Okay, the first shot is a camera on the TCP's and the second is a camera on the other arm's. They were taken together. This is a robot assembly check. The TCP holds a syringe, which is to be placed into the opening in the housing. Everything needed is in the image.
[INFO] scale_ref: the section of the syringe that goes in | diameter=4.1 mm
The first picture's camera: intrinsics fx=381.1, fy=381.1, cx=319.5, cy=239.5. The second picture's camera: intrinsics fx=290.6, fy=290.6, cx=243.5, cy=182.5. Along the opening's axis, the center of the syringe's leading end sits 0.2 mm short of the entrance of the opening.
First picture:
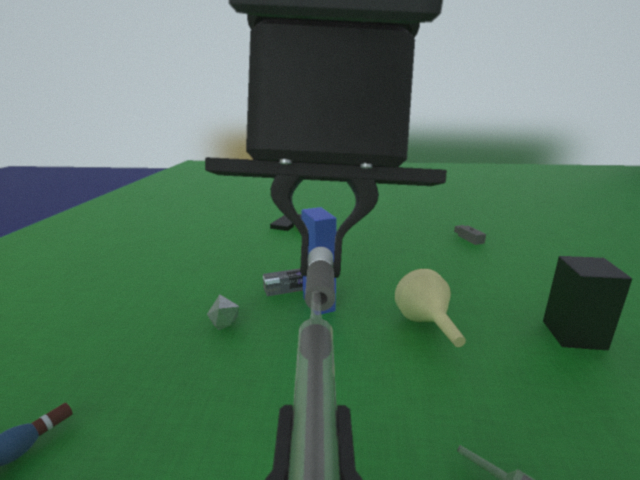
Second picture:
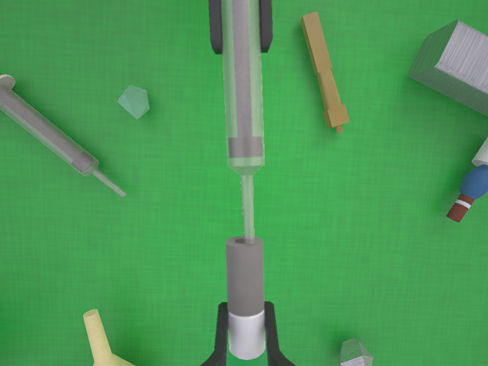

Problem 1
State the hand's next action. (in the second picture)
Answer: Shift the syringe 1.6 mm left and 2.1 mm away from the camera. Then push it straight in.
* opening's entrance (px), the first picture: (320, 298)
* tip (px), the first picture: (316, 294)
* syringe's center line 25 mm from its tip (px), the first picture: (315, 333)
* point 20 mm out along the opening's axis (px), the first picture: (319, 329)
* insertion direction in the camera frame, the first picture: [0.01, -0.40, 0.92]
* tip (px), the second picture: (249, 242)
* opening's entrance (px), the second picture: (244, 240)
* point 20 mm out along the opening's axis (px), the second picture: (242, 179)
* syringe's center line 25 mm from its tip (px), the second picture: (246, 163)
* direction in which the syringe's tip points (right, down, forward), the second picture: [0.04, 0.99, 0.10]
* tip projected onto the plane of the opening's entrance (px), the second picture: (249, 242)
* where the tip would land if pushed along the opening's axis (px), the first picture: (316, 293)
